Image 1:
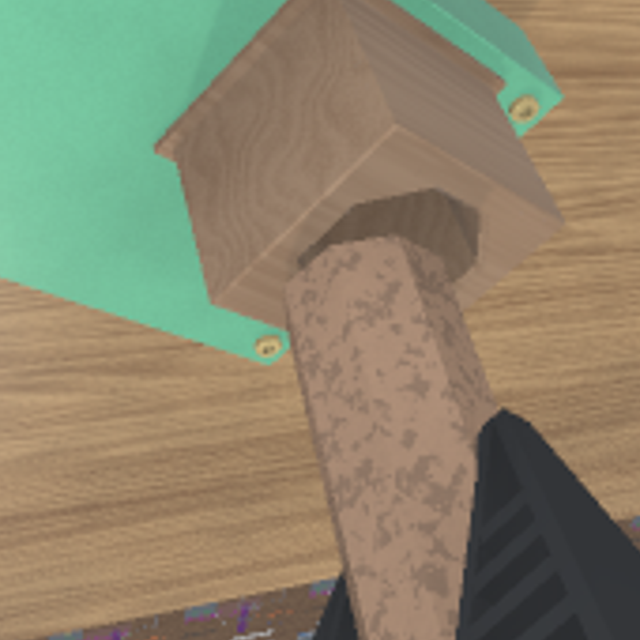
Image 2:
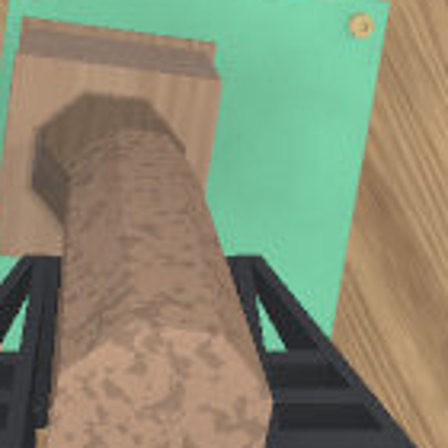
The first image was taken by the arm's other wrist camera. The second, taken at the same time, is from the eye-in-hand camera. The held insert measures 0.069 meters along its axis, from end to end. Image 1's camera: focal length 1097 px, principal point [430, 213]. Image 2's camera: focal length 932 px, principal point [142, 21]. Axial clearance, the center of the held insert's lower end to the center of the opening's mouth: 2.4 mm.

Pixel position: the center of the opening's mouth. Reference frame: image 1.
[395, 263]
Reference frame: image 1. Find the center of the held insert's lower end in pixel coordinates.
[363, 293]
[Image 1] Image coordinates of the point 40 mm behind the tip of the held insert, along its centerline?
[444, 560]
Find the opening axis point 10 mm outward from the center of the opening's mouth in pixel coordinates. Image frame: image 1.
[417, 318]
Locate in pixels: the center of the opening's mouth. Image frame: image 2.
[105, 169]
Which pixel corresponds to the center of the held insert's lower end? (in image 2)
[131, 191]
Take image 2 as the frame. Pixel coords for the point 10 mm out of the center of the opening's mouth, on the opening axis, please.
[104, 186]
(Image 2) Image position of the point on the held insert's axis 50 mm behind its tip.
[148, 335]
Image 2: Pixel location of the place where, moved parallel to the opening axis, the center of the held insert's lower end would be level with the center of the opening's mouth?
[131, 186]
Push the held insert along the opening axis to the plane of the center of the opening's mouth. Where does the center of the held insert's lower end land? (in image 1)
[358, 280]
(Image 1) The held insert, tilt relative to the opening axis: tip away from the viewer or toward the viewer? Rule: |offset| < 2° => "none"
none
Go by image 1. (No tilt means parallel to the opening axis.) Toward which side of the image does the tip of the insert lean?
Right
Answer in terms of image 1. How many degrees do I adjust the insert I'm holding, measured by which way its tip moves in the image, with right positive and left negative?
-2.3°
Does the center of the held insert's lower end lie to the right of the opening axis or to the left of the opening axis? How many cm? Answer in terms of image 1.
left, 0.6 cm
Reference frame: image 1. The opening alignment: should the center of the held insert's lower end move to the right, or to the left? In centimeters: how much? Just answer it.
right, 0.6 cm
